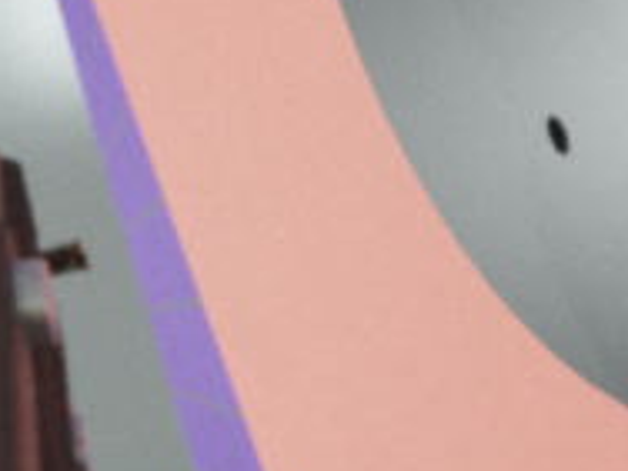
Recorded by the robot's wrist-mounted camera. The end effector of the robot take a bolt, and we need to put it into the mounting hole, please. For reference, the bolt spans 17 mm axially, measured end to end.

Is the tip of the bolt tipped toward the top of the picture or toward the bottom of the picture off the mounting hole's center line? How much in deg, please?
Down, 0.2 degrees

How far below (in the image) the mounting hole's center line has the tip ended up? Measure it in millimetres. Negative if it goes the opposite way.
-0.6

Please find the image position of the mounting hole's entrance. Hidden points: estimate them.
(557, 135)

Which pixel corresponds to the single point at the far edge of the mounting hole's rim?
(549, 137)

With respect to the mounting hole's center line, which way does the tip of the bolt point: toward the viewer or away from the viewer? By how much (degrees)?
Away, 0.2 degrees

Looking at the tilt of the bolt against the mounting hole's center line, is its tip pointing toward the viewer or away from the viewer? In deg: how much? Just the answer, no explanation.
Away, 0.2 degrees

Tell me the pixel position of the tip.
(85, 253)

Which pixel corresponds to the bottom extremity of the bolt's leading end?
(90, 272)

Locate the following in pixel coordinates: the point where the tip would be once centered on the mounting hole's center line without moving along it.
(87, 261)

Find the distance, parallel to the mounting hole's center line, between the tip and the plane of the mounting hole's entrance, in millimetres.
37.9 mm

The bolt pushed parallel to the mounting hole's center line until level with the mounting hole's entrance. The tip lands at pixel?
(557, 126)
